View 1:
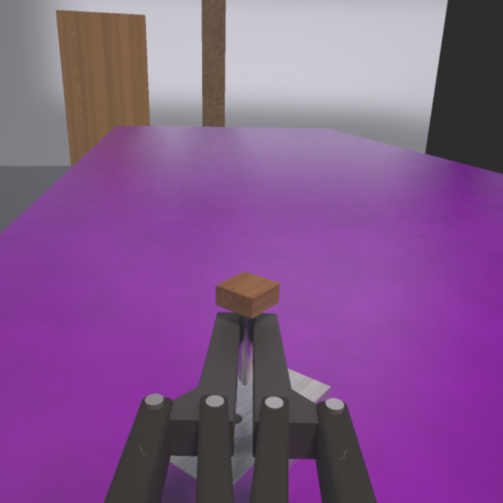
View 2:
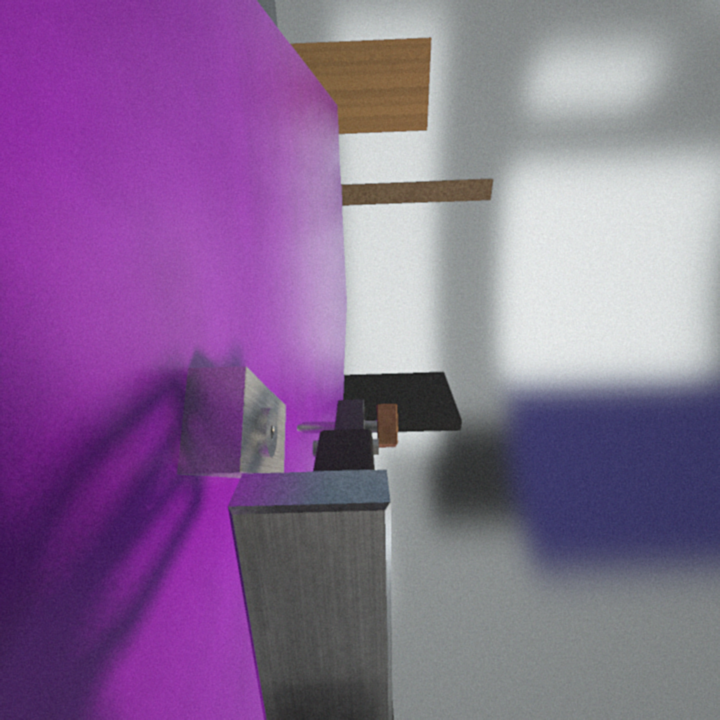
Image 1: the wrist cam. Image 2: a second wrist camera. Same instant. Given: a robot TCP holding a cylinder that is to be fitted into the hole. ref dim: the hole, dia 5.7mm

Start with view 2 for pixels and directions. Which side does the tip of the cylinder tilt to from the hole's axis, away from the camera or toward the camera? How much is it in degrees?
1° away
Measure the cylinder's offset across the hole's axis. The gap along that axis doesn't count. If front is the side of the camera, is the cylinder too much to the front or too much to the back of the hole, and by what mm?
Too much to the back, 9.8 mm.
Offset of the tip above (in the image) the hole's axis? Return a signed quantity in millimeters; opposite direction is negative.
1.5
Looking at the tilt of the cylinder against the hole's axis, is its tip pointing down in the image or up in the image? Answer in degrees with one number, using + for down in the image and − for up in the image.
-1
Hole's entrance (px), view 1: (234, 418)
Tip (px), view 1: (244, 383)
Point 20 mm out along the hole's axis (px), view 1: (235, 371)
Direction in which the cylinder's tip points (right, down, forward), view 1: [-0.03, 0.93, 0.35]
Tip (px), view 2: (297, 427)
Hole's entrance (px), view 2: (272, 432)
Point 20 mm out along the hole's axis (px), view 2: (322, 430)
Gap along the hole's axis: 8.5 mm
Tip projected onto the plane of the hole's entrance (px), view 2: (277, 428)
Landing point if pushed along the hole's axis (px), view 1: (244, 402)
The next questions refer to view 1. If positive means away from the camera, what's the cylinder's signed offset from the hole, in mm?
+9.3 mm
